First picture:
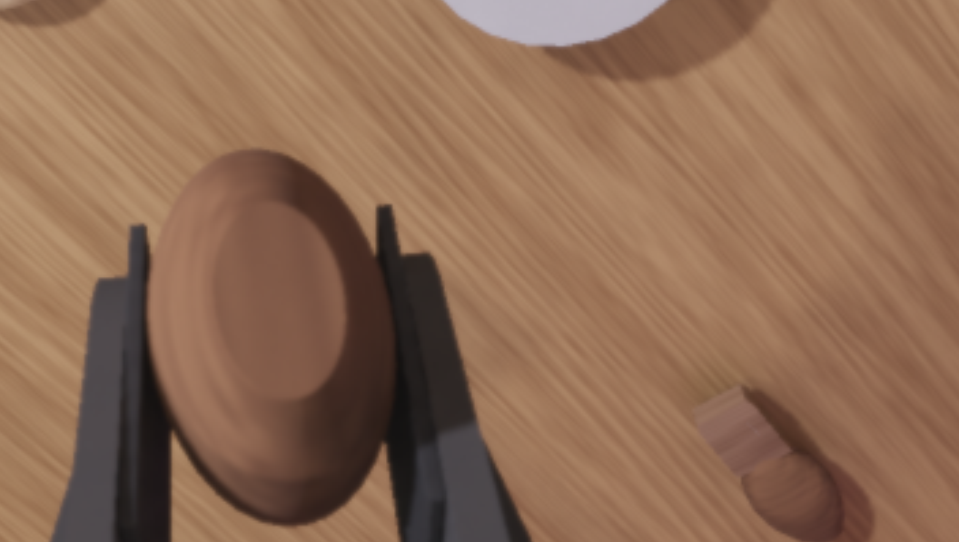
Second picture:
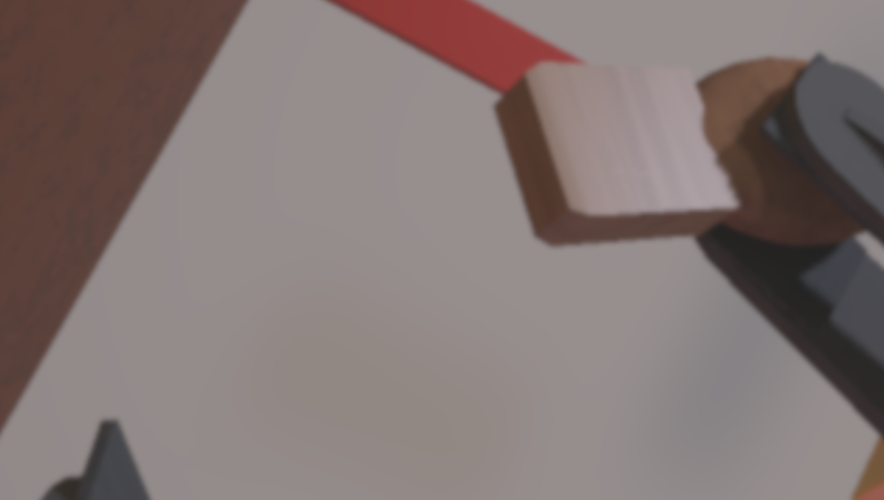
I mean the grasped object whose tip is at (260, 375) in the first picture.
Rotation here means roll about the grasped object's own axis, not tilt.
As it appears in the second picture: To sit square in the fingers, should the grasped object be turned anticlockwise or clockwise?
Anticlockwise
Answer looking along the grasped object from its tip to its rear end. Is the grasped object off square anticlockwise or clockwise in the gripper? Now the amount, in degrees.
Clockwise, 6.2°
